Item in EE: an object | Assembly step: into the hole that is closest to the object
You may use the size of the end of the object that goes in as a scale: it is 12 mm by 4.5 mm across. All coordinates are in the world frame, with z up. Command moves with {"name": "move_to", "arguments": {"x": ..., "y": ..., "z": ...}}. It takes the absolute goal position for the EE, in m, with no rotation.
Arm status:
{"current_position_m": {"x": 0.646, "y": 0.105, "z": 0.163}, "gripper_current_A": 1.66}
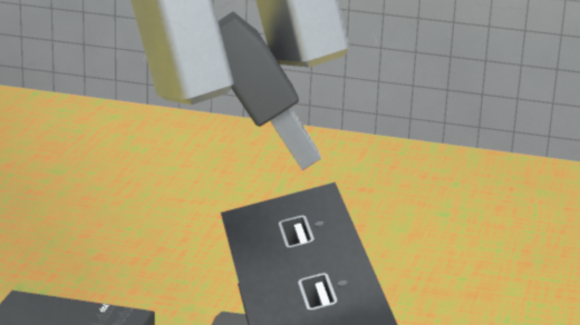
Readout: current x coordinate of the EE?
0.646
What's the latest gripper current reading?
1.66 A
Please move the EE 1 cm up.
{"name": "move_to", "arguments": {"x": 0.646, "y": 0.105, "z": 0.173}}
